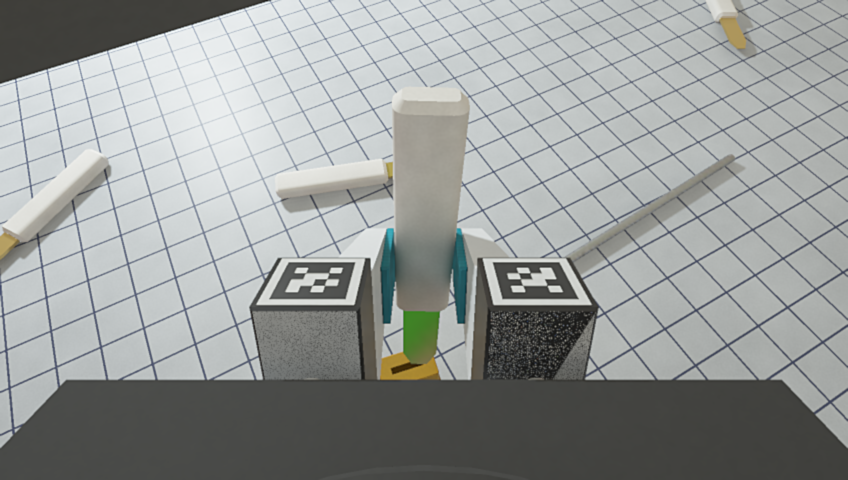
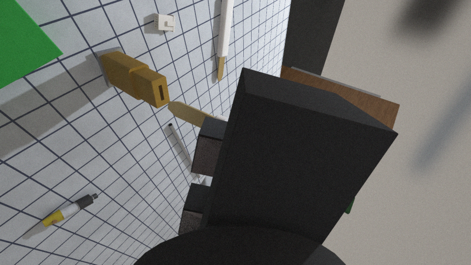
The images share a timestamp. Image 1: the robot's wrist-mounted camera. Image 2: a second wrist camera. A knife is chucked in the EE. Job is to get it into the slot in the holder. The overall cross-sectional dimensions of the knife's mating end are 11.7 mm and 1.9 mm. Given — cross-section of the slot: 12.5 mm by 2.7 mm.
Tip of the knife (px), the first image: (419, 362)
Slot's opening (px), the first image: (406, 366)
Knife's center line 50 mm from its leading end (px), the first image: (423, 273)
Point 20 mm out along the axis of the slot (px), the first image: (404, 349)
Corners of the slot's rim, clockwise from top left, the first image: (390, 368), (421, 358), (423, 364), (392, 374)
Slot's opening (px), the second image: (161, 93)
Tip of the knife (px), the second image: (168, 104)
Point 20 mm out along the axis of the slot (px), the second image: (180, 103)
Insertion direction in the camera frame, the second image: [-0.81, -0.43, 0.40]
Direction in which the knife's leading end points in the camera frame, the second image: [-0.90, -0.40, 0.18]
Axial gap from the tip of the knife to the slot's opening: 10.5 mm
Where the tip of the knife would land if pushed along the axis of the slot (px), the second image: (159, 99)
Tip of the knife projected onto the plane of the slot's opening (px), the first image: (419, 370)

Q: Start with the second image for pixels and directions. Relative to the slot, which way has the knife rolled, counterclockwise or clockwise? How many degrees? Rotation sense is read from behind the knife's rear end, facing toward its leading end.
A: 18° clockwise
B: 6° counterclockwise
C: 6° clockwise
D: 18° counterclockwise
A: A

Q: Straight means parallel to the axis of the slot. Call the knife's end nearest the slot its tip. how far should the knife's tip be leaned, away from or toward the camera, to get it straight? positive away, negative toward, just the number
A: +13°

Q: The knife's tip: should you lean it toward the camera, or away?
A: away

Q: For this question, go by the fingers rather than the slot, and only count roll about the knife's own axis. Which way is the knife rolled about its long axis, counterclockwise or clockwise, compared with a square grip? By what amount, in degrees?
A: 0°

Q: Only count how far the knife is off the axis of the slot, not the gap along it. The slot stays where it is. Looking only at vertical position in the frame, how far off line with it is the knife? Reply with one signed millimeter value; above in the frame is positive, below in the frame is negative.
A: -5.1 mm

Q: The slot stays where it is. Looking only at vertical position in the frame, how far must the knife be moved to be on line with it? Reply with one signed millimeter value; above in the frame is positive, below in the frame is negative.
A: +5.1 mm

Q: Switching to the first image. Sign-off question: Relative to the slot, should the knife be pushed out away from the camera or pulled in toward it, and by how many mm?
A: Out away from the camera, 2.2 mm

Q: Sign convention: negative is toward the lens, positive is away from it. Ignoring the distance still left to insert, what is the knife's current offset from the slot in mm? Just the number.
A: -2.2

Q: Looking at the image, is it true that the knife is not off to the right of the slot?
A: No
